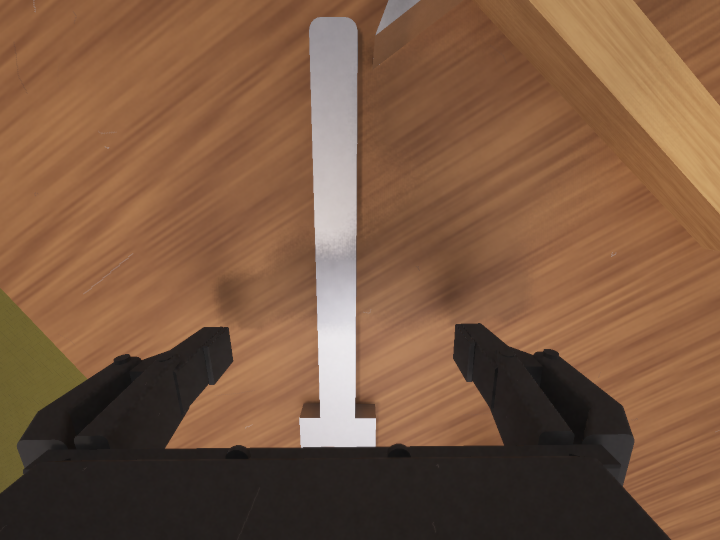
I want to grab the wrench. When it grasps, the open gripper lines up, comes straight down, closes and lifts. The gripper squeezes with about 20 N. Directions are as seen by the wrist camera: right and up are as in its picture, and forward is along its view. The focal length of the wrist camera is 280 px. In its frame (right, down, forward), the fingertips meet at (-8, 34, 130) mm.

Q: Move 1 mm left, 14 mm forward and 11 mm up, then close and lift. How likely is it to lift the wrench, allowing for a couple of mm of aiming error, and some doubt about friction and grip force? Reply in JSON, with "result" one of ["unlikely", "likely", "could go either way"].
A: {"result": "could go either way"}

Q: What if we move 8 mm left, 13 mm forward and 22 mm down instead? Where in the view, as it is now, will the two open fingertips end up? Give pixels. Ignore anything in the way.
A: (227, 380) and (428, 378)
